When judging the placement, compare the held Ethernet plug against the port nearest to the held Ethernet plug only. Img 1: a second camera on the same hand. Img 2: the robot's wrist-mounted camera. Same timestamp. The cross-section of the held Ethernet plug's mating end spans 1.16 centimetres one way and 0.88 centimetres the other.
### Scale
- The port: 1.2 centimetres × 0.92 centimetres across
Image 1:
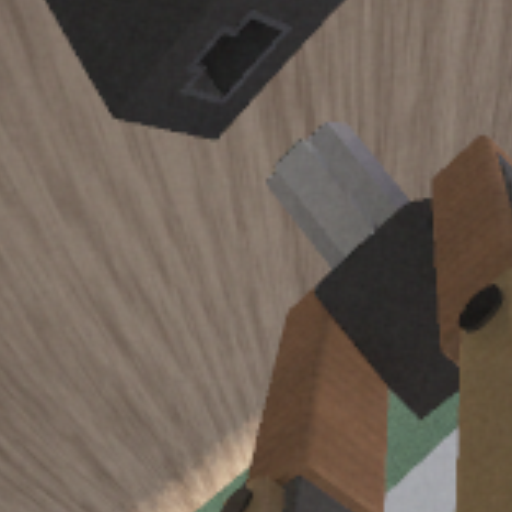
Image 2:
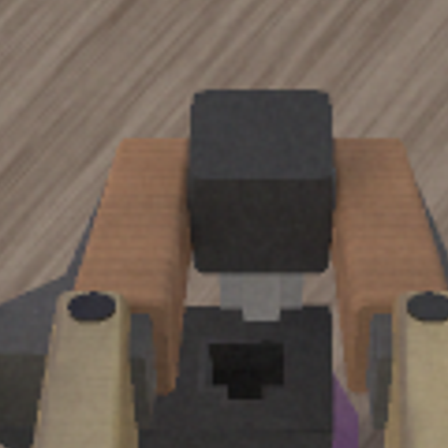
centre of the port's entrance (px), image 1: [236, 58]
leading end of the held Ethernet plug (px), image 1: [305, 151]
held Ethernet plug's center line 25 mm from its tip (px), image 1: [427, 303]
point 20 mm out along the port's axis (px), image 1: [321, 173]
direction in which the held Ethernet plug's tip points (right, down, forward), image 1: [-0.63, -0.76, 0.18]
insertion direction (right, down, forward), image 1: [-0.59, -0.73, 0.34]
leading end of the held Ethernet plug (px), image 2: [261, 288]
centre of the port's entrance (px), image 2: [244, 364]
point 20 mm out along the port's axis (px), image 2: [237, 323]
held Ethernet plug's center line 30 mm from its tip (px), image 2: [261, 162]
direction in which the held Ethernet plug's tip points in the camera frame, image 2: [0.00, 0.59, 0.81]
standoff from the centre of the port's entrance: 12.3 mm
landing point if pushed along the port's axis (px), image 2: [263, 315]
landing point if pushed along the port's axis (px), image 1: [257, 87]
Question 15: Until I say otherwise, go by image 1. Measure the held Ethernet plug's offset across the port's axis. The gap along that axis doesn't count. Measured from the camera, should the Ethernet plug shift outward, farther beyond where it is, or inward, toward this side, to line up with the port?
Inward
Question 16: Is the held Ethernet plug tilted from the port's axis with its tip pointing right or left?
left
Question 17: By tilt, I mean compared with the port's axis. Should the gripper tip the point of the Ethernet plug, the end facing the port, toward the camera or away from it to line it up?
Away from it
